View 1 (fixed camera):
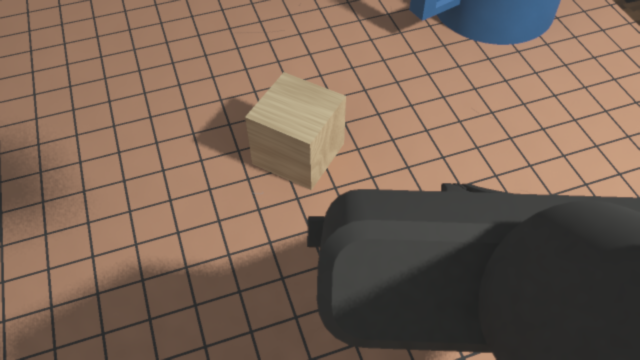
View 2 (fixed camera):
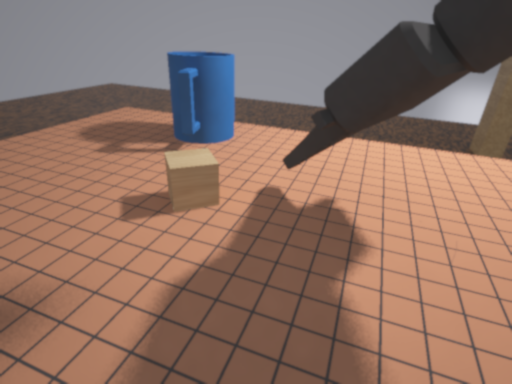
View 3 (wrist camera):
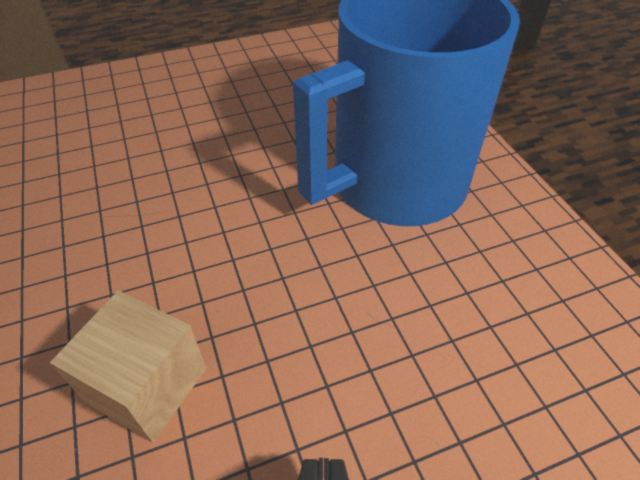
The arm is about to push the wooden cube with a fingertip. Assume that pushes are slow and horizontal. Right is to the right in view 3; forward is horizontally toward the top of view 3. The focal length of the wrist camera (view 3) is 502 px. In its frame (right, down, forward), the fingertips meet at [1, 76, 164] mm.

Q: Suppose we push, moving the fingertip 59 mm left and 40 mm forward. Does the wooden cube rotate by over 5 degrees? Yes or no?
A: Yes
